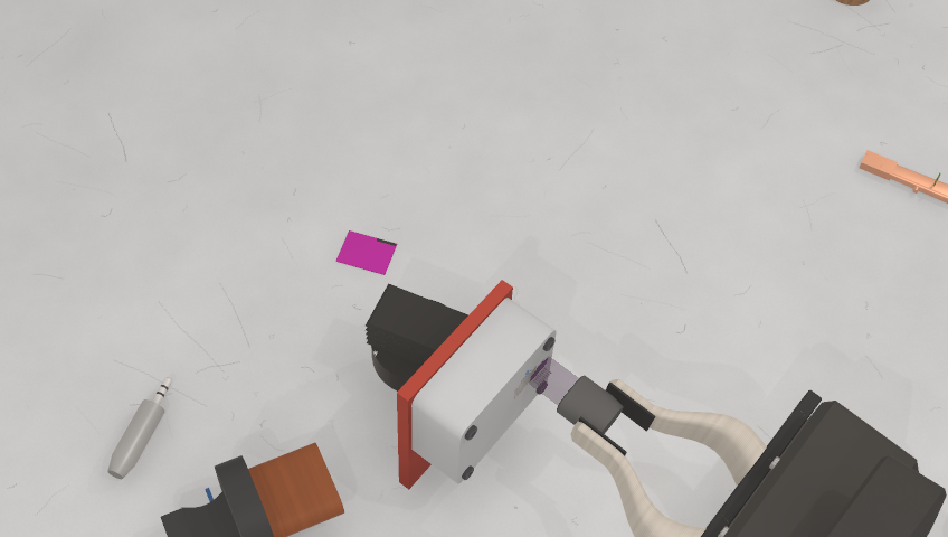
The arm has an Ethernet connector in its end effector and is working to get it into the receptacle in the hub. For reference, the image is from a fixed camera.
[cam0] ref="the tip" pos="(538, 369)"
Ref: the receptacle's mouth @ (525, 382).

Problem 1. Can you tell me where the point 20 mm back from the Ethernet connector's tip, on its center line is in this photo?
(580, 400)
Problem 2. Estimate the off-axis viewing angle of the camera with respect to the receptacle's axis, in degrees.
77
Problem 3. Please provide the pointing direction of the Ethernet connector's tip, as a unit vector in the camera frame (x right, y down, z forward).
[-0.78, -0.57, 0.26]
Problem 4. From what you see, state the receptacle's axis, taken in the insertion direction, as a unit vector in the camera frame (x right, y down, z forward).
[-0.78, -0.54, 0.31]
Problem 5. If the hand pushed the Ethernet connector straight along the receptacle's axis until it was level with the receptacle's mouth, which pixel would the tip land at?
(537, 369)
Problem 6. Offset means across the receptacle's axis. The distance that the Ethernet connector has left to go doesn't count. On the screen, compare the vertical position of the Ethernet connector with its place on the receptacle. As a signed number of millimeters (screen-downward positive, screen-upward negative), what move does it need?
+6.9 mm
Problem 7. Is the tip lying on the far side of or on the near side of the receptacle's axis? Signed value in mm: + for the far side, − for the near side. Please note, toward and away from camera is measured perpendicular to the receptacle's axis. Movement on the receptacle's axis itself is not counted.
3.9
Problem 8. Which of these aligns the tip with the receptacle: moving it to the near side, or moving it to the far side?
Near side
